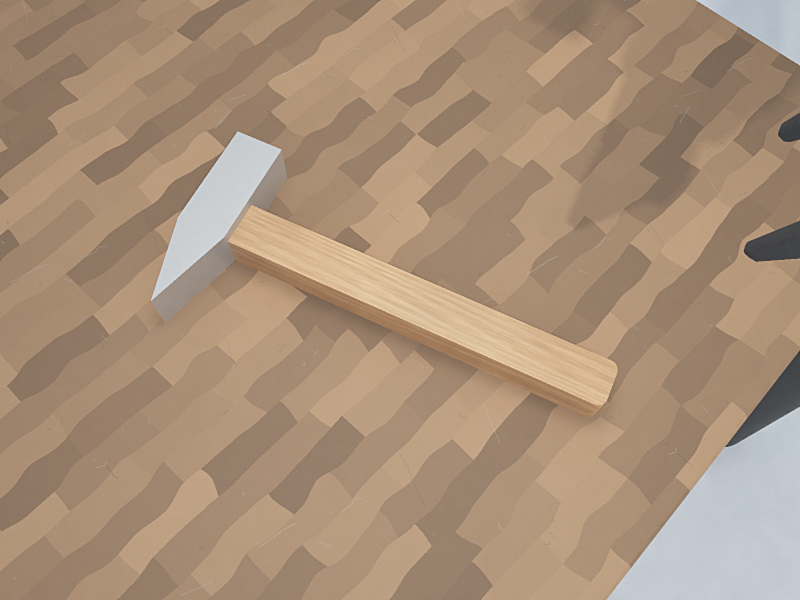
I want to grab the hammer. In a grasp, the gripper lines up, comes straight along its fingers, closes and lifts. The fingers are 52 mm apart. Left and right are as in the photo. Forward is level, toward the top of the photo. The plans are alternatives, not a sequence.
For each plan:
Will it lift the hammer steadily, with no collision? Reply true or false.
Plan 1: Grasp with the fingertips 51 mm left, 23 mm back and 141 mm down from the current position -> false
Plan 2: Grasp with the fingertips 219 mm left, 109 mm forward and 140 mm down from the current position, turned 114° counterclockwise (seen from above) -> false
